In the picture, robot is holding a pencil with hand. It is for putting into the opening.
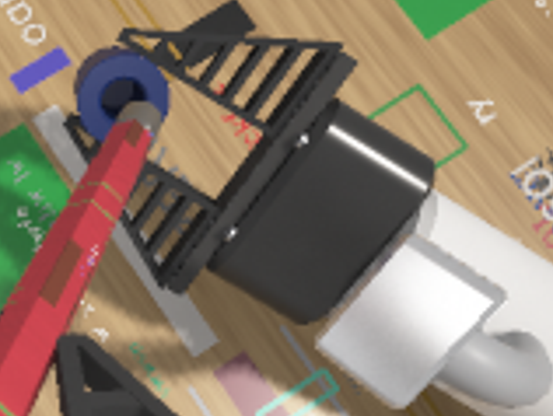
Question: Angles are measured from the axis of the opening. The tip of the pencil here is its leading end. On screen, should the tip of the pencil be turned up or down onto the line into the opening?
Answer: down
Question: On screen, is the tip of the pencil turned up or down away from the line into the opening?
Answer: up
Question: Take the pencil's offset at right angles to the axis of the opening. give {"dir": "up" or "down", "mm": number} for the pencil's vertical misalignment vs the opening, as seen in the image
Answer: {"dir": "up", "mm": 2}
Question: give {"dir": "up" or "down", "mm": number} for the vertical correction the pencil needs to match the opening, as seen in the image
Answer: {"dir": "down", "mm": 2}
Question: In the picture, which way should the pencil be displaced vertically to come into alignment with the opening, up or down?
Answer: Down
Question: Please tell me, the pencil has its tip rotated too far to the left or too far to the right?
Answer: Too far to the right.
